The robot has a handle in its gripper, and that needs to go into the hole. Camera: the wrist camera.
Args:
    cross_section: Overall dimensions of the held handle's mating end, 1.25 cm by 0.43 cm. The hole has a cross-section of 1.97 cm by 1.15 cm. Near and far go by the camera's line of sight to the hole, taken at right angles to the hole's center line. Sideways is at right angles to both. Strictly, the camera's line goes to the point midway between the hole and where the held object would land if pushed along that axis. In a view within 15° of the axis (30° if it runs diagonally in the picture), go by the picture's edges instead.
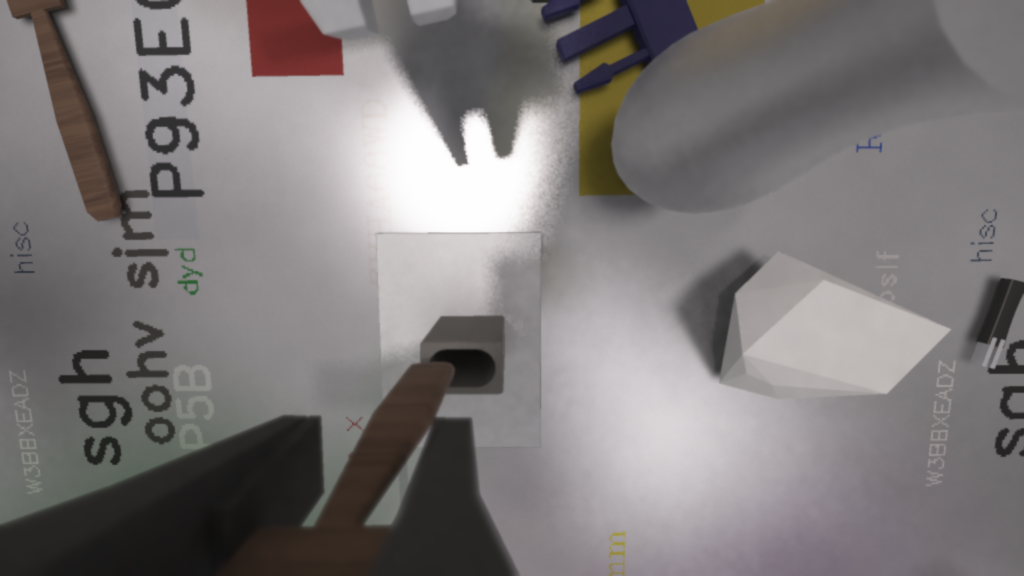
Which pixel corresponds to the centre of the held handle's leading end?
(433, 366)
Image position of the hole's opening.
(461, 368)
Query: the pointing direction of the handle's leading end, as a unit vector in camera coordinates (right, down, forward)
[0.02, -0.12, 0.99]
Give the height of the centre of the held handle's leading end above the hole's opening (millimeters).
8.1 mm
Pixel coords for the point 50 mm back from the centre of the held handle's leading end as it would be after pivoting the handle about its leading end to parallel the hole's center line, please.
(389, 449)
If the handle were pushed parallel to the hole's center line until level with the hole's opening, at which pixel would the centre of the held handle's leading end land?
(437, 358)
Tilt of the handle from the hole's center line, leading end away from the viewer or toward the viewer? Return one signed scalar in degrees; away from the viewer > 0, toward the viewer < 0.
1
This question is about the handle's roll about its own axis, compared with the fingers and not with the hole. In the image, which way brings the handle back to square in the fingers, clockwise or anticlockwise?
clockwise
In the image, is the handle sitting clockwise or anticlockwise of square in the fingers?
anticlockwise
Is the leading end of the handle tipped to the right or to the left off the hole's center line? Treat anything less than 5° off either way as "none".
none
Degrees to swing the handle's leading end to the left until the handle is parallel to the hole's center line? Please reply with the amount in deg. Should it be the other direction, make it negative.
1
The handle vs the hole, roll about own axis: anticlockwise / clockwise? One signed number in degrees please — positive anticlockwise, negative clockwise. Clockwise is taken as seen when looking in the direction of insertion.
2
